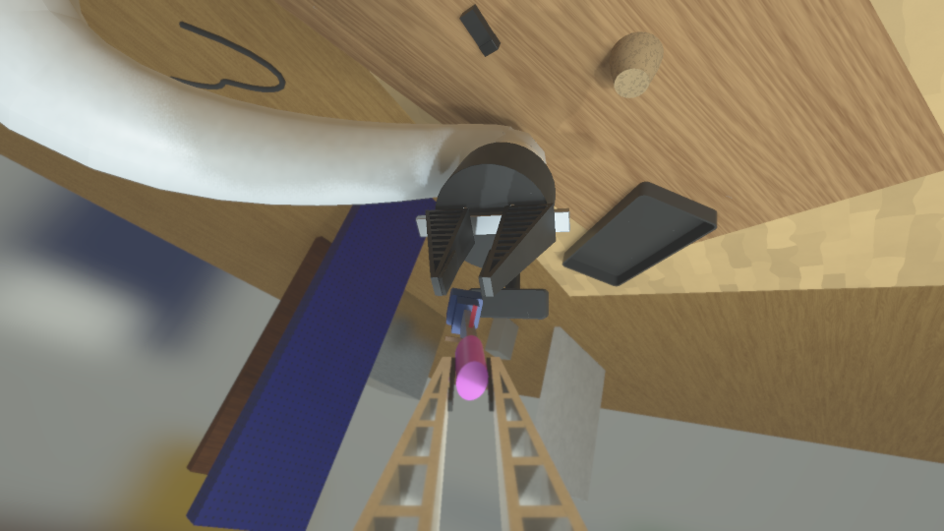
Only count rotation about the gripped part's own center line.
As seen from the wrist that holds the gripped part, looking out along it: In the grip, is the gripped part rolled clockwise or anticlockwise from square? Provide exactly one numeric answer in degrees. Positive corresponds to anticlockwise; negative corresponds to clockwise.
-10.9
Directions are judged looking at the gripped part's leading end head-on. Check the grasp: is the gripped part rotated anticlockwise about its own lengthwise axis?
yes
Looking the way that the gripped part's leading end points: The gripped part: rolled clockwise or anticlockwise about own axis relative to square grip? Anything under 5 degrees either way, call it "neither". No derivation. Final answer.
clockwise
